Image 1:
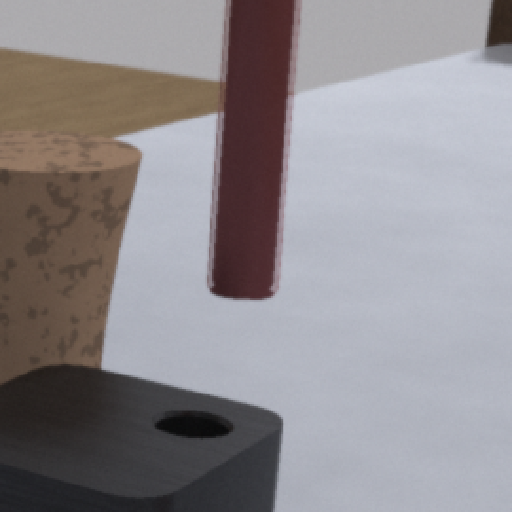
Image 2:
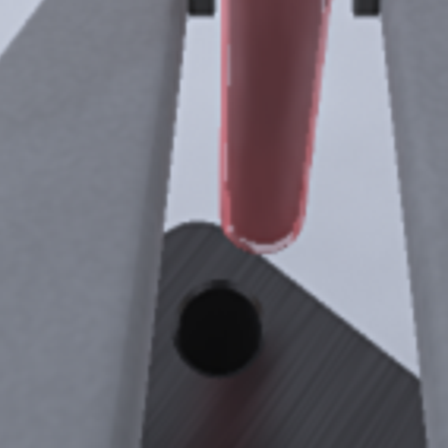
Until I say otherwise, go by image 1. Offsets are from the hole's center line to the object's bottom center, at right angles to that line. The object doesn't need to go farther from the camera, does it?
Yes, it does.
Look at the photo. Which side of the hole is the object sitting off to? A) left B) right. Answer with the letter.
B
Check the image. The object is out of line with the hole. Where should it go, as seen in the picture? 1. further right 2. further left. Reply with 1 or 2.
2
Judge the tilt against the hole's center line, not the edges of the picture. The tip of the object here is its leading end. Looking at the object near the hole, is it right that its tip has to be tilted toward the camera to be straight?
No
